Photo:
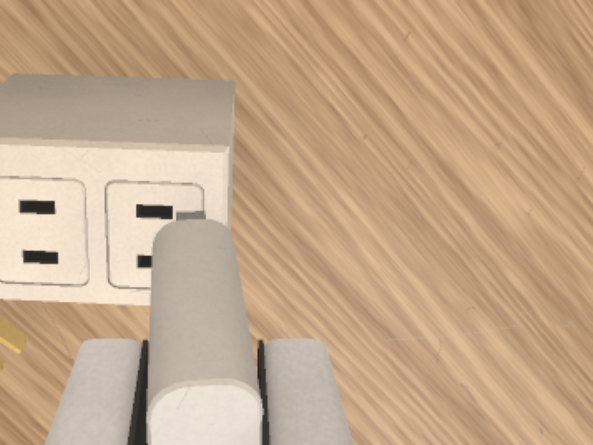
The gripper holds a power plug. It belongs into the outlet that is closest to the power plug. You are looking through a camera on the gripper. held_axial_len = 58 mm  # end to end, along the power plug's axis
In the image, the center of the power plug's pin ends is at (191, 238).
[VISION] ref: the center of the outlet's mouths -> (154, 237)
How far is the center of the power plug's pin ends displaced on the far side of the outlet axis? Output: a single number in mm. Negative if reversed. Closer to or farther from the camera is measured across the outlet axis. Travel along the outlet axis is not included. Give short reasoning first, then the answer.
Tip at (191, 238), outlet at (154, 237)
Gap along the axis ≈ 0.6 mm
Pushed straight in, it lands at (191, 237)
Its miss has a component of 7.5 px toward the camera
Scale that way ≈ 3.95 px/mm
Offset = 7.5 / 3.95 = 1.9 mm
Final answer: -1.9

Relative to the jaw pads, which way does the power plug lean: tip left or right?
Left

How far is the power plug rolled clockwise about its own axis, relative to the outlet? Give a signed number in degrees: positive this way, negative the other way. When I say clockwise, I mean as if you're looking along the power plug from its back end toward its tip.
-1

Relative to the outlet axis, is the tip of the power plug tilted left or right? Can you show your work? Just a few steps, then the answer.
Tip at (191, 238)
50 mm back along its center line: (202, 424)
If it were straight, that would be at (159, 420)
The difference has a component of 43.2 px right
At about 6.67 px/mm, that's 43.2 / 6.67 = 6.5 mm
Its back end leans asin(6.5 / 50) = 7° that way, so its tip points left
Final answer: Left

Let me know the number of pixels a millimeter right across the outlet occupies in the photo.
4.5
